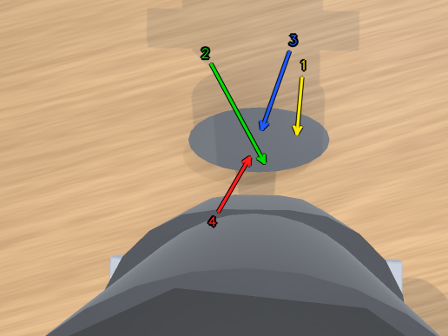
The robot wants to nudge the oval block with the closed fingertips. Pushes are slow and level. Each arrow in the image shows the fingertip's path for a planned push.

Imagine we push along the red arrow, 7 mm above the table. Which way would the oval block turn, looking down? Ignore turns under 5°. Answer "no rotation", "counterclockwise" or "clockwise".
no rotation
